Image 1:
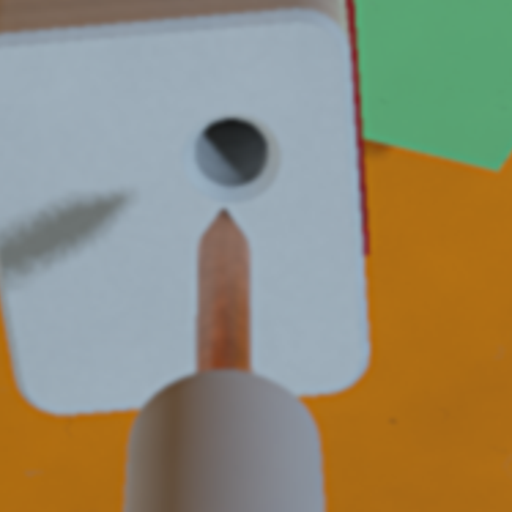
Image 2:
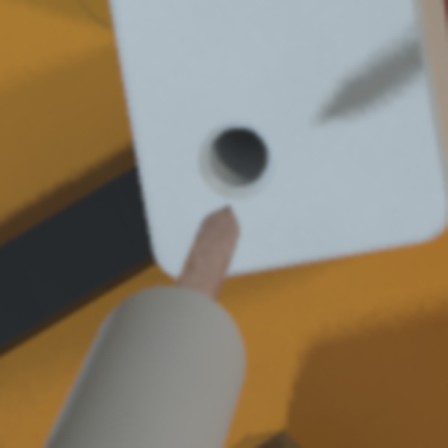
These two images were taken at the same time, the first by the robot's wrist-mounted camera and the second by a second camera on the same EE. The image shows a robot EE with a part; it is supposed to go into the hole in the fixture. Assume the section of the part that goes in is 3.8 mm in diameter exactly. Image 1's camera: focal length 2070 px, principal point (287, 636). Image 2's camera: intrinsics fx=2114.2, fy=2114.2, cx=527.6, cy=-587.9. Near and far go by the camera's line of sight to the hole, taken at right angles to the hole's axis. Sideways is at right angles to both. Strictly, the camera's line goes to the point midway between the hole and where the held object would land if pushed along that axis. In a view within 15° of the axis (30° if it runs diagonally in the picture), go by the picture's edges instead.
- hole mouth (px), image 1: (231, 158)
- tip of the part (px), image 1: (223, 211)
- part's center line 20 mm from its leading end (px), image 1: (224, 350)
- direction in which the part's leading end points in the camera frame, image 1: [-0.03, -0.63, 0.78]
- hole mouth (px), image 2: (237, 160)
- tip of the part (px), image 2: (228, 207)
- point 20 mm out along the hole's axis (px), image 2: (206, 239)
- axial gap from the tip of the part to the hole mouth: 11 mm
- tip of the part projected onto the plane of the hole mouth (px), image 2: (244, 167)
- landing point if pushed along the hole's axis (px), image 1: (224, 148)

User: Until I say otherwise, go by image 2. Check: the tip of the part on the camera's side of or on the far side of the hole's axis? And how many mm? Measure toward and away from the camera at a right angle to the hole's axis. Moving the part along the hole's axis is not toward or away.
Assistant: 0 mm
